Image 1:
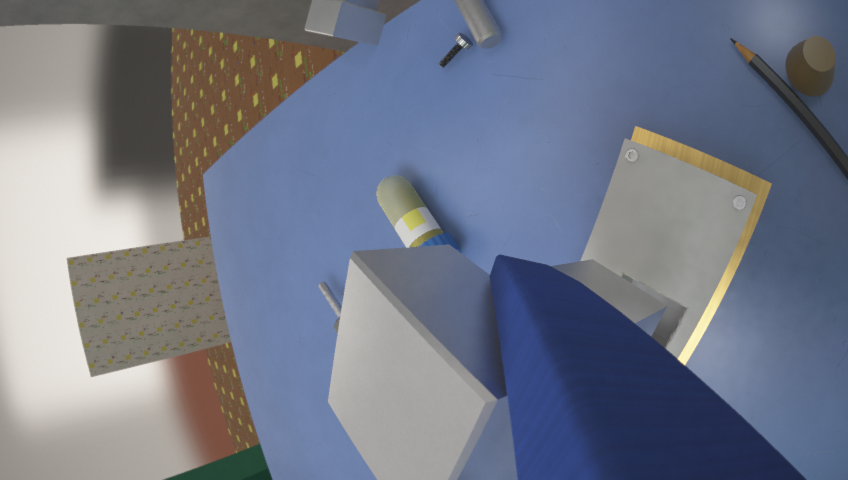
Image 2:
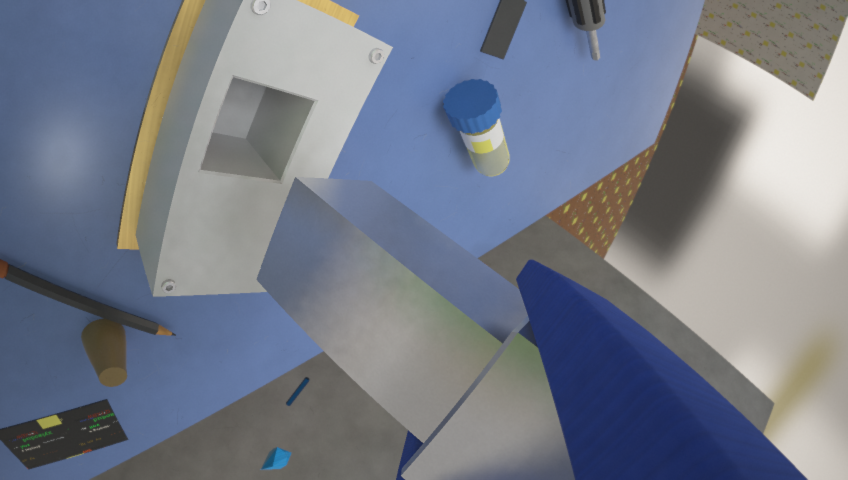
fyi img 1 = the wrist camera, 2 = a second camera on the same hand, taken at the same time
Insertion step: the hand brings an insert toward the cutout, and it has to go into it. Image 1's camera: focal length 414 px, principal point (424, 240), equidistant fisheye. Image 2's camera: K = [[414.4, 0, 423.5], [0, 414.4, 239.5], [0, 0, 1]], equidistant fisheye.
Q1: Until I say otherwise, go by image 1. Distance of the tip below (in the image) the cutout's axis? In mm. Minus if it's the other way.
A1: -12.2
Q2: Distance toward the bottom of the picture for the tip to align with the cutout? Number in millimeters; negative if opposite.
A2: 12.2
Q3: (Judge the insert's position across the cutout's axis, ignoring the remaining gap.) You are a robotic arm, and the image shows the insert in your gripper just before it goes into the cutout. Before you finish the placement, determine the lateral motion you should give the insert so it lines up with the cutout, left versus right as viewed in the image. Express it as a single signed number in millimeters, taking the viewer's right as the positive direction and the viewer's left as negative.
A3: +2.8 mm
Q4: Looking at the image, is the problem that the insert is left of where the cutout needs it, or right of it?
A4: It's left of it.
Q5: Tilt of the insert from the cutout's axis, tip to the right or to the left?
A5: right
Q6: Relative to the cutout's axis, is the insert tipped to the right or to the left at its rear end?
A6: left
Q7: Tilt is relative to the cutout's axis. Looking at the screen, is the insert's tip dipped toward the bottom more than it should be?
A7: Yes
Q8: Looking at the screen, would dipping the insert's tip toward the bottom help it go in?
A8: No
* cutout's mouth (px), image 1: (638, 323)
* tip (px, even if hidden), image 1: (611, 320)
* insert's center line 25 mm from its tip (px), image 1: (572, 337)
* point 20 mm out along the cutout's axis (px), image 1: (626, 339)
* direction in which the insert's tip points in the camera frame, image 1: [0.80, -0.05, 0.60]
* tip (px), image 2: (312, 225)
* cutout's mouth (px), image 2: (258, 134)
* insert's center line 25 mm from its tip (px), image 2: (374, 279)
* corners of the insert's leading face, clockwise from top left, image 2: (294, 178), (364, 182), (327, 260), (258, 272)
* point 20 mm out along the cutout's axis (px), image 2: (282, 161)
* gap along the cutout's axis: 36.9 mm
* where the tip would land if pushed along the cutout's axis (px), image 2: (264, 165)
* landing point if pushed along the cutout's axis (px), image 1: (636, 294)
